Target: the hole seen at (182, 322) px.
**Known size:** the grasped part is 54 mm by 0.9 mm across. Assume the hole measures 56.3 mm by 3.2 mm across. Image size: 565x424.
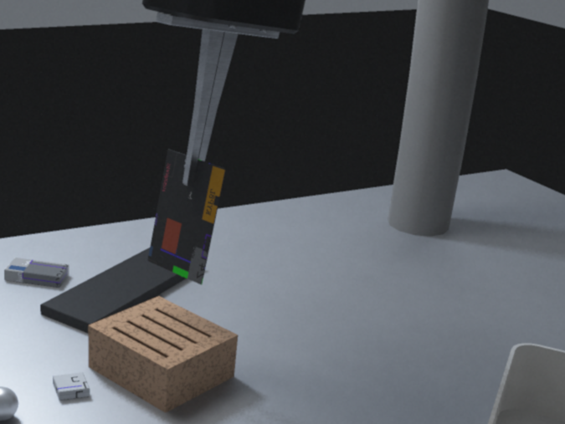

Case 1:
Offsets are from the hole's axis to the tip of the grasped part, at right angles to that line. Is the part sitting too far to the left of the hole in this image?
Yes

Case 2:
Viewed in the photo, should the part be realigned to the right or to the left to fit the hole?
Right

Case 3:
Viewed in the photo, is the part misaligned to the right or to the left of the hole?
Left

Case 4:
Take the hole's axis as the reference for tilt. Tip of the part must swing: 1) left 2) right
2

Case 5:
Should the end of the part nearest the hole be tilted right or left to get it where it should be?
right

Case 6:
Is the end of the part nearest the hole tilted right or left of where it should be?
left

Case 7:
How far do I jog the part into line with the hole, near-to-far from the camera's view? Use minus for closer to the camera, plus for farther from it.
-8 mm

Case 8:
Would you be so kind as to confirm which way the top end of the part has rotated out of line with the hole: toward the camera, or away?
Away
